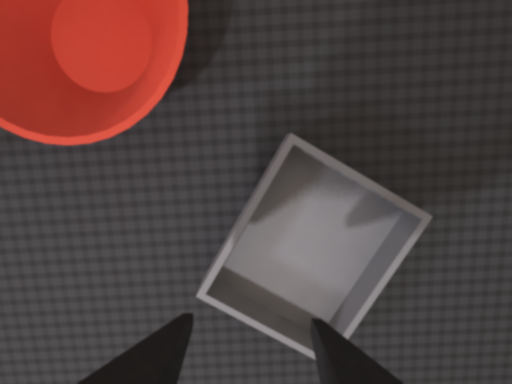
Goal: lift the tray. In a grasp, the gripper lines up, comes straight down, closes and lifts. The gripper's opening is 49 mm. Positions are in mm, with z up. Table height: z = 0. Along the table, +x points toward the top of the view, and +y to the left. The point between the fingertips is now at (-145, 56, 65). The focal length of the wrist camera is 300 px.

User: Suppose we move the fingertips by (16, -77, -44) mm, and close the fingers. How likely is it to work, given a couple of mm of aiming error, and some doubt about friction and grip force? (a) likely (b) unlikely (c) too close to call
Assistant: c

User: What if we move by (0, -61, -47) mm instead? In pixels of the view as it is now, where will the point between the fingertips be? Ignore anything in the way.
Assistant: (360, 274)

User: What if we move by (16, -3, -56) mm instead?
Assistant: (258, 241)

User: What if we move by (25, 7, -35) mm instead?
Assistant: (239, 236)

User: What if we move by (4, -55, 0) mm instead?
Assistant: (385, 314)

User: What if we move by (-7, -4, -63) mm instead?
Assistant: (260, 272)

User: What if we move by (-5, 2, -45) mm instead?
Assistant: (251, 283)

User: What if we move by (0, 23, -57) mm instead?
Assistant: (215, 266)
